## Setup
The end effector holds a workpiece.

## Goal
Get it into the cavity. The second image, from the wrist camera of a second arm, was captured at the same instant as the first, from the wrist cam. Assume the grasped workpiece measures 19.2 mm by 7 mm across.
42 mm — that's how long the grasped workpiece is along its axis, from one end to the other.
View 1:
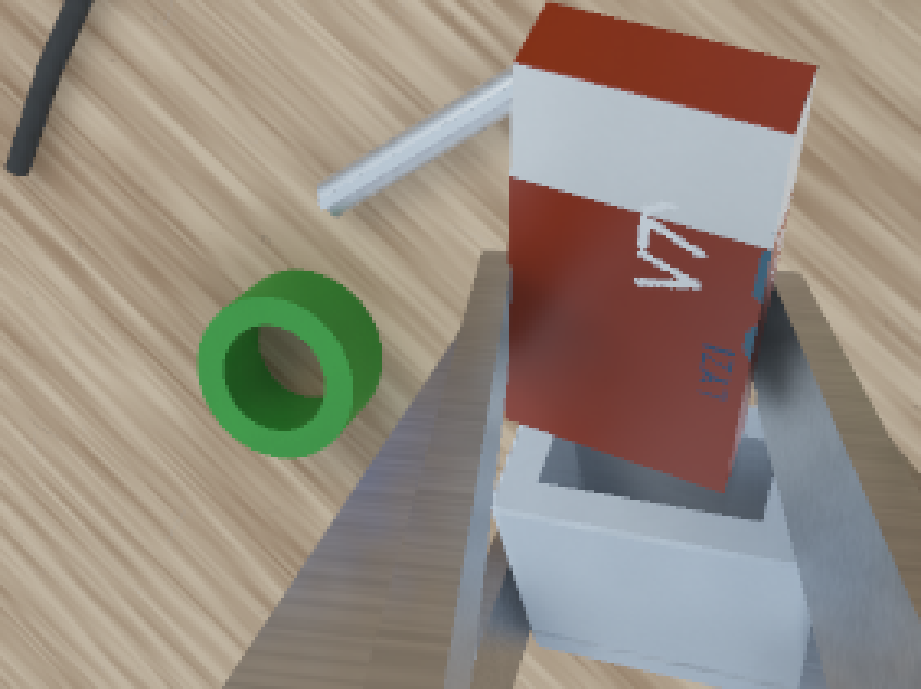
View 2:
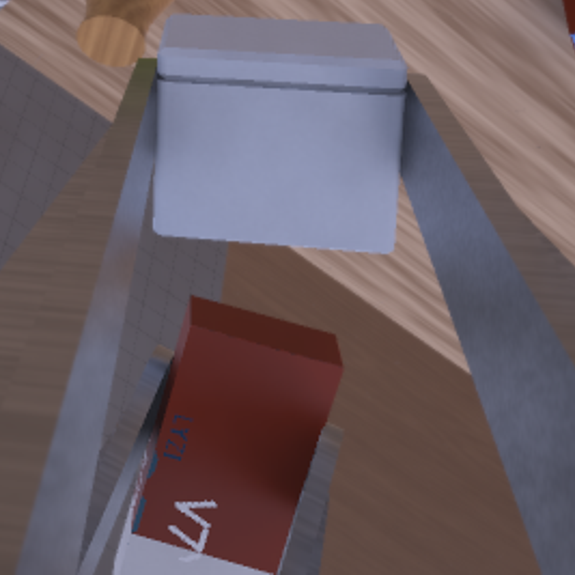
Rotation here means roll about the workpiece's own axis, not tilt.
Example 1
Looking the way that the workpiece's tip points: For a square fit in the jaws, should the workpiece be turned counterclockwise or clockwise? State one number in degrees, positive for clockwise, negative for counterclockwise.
-16
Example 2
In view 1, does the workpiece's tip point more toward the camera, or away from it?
Away
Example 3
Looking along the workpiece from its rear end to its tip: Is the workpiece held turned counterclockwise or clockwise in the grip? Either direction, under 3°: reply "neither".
Clockwise
